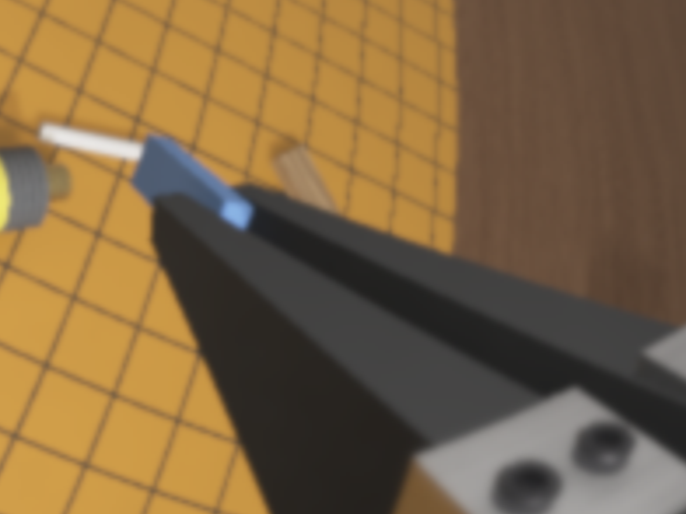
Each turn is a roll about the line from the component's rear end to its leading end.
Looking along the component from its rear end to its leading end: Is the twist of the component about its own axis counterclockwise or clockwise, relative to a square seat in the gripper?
Clockwise
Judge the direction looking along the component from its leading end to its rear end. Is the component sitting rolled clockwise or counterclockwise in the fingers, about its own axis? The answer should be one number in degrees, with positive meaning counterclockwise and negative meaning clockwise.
+18.3
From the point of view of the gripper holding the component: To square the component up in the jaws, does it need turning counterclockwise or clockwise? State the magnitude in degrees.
Counterclockwise, 18.3°
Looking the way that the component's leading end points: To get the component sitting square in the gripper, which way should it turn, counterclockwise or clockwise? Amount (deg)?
Counterclockwise, 18.3°
